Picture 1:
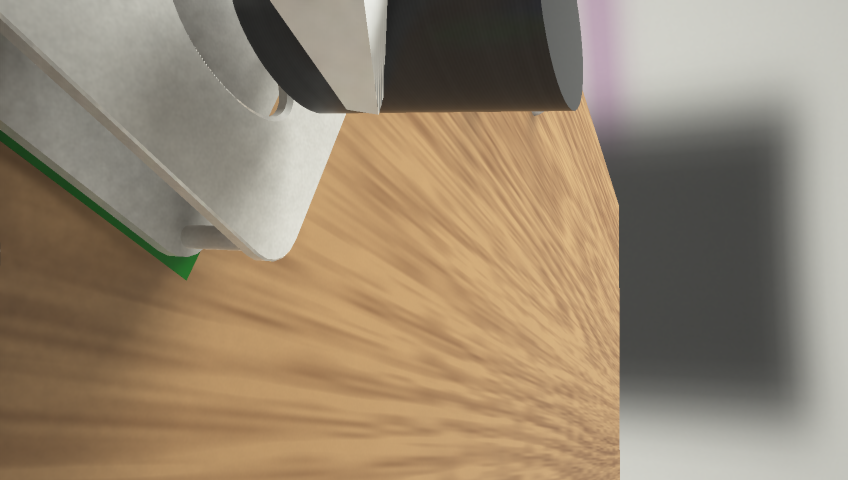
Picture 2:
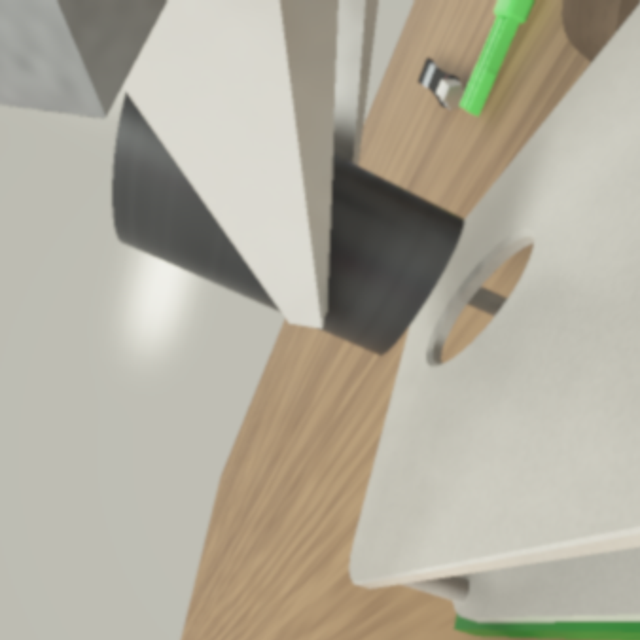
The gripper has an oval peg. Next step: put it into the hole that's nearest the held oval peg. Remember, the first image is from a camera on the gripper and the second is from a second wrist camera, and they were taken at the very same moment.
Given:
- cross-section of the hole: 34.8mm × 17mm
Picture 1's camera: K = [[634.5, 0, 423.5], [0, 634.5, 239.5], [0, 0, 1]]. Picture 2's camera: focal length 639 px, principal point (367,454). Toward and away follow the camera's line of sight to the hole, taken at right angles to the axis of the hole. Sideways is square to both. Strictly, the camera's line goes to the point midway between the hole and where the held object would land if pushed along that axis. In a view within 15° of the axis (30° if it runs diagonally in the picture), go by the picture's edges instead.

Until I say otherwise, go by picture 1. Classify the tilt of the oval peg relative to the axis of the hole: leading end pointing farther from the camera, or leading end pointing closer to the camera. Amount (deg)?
Farther, 1°
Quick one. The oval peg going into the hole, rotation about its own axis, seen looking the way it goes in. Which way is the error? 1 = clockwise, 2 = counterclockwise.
2
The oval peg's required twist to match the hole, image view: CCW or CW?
CW
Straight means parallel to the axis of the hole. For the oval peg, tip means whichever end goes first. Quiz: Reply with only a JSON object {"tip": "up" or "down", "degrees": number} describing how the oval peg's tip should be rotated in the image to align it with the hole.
{"tip": "down", "degrees": 2}
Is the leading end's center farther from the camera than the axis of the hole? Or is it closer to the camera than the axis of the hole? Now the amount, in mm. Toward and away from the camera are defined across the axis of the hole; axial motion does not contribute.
Farther, 2 mm
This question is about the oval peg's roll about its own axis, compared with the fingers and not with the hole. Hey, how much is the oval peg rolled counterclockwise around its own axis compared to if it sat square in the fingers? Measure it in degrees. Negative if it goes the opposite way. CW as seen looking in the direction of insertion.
0
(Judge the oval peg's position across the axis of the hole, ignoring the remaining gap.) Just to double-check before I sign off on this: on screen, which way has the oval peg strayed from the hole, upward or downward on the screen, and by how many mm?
Downward, 1 mm
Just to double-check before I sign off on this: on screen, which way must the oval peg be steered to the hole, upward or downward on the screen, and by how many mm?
Upward, 1 mm
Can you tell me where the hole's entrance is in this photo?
(238,41)
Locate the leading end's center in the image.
(290,42)
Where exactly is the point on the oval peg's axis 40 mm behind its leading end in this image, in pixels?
(509,27)
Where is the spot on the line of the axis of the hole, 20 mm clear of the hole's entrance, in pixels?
(333,28)
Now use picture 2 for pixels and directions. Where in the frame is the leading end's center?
(415,293)
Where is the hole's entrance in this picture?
(472,303)
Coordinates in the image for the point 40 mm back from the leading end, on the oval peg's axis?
(186,186)
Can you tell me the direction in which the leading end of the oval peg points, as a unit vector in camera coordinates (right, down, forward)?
[0.91, 0.36, 0.21]
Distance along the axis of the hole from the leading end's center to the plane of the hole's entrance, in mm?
9 mm
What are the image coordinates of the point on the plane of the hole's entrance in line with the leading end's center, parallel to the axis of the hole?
(464,315)
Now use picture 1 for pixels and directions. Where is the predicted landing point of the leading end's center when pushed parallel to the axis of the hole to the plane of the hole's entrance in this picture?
(248,47)
